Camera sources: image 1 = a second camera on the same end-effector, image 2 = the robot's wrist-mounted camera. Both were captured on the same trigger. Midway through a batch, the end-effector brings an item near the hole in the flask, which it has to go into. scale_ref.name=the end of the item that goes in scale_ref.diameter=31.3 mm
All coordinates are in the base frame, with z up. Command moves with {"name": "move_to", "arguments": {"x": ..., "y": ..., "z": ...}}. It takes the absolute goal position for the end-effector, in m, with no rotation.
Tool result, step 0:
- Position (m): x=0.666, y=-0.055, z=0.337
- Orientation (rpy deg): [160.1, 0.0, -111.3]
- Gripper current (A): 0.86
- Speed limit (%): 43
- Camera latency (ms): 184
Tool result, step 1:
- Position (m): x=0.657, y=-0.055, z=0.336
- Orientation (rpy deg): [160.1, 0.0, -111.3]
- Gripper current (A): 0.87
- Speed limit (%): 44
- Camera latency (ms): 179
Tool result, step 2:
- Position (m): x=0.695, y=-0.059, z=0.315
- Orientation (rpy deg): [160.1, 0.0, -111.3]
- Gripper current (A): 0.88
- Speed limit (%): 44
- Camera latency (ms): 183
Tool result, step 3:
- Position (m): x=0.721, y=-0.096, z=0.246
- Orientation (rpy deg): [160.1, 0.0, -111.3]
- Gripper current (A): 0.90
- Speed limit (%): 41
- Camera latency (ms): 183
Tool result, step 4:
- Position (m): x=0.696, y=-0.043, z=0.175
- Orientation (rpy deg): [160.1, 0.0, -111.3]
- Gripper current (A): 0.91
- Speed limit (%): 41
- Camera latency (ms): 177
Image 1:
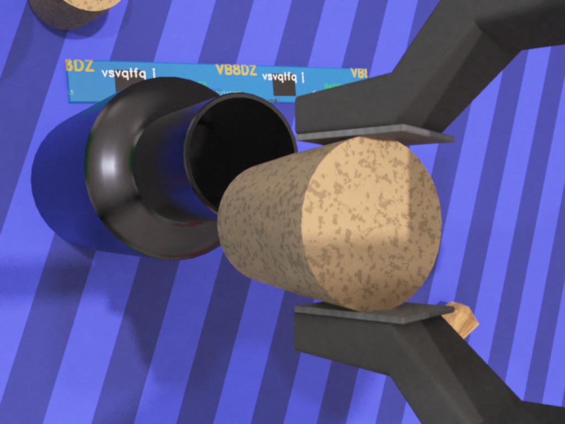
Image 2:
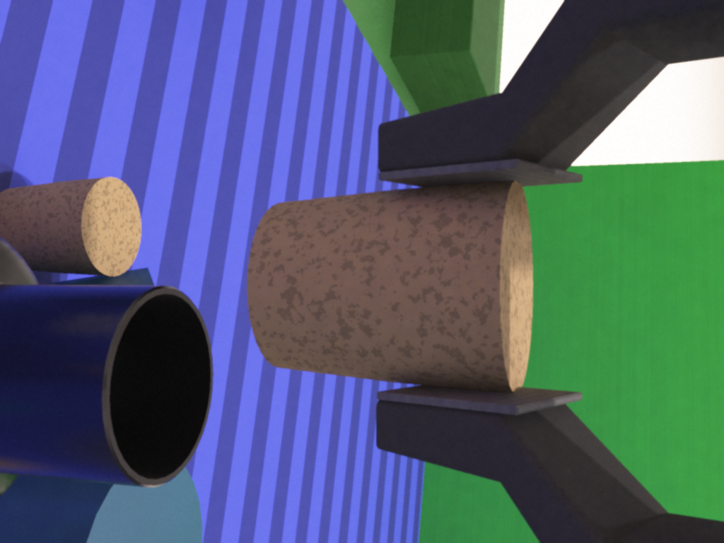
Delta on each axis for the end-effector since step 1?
x=0.039, y=0.012, z=-0.161
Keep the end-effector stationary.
{"name": "move_to", "arguments": {"x": 0.696, "y": -0.043, "z": 0.175}}
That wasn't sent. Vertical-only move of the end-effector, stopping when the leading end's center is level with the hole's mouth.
{"name": "move_to", "arguments": {"x": 0.696, "y": -0.043, "z": 0.154}}
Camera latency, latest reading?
177 ms
